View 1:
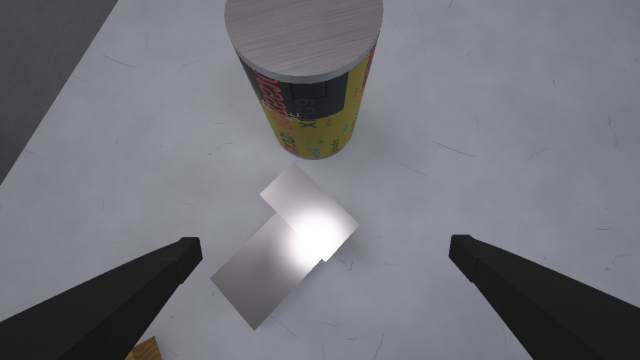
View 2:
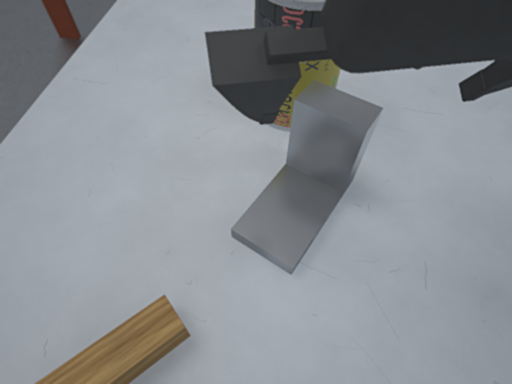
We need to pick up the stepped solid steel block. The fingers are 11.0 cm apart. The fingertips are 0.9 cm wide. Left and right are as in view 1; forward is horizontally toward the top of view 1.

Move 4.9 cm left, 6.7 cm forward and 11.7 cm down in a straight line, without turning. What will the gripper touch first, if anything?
The stepped solid steel block
